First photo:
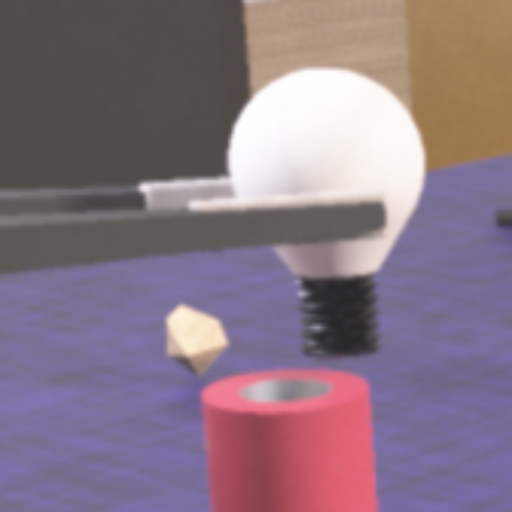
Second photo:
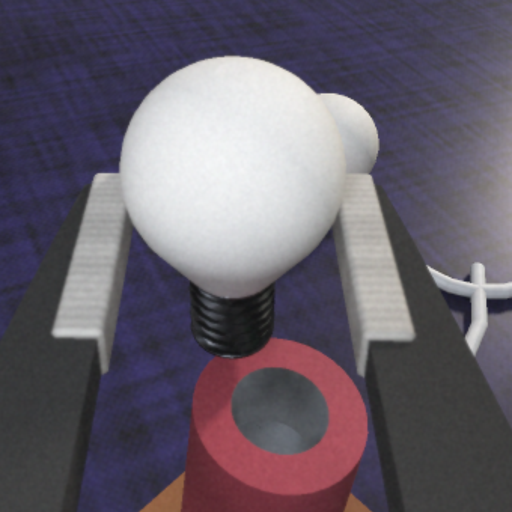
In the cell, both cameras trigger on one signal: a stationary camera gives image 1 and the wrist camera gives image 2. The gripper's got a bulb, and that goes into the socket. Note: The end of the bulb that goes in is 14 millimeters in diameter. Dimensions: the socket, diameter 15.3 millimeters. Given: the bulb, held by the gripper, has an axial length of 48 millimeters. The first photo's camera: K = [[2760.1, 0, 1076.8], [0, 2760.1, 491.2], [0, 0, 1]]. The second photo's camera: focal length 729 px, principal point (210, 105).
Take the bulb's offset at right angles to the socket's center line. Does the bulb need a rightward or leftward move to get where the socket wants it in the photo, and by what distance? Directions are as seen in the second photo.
Rightward, 9.6 mm

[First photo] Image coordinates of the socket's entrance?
(285, 390)

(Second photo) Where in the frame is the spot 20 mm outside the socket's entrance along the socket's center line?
(298, 319)

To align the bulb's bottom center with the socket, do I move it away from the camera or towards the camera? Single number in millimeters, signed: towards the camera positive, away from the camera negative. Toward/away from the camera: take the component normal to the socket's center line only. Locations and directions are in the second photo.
+10.6

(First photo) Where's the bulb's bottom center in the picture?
(342, 351)

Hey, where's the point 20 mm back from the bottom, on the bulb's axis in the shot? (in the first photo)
(333, 236)

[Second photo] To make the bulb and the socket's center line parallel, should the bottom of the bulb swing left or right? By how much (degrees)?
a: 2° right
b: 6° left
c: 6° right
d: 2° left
b

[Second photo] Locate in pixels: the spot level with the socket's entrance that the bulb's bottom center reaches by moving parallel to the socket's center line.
(230, 341)

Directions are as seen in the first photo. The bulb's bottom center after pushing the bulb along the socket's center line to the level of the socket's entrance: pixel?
(343, 371)

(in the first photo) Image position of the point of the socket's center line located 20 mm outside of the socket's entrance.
(277, 274)

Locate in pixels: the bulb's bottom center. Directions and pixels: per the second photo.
(232, 327)

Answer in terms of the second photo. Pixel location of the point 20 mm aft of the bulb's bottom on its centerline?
(232, 235)

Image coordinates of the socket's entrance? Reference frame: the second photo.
(279, 408)

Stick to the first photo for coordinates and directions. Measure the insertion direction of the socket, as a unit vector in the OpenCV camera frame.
[-0.01, 0.95, 0.30]

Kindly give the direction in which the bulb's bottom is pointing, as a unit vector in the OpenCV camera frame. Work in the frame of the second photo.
[0.02, 0.86, 0.52]

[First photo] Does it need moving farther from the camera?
No.

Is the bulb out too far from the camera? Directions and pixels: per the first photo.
Yes

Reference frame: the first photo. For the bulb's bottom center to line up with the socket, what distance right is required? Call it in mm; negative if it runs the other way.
-9.7

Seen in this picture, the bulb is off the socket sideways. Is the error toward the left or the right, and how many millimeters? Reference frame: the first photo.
Toward the right, 9.7 mm
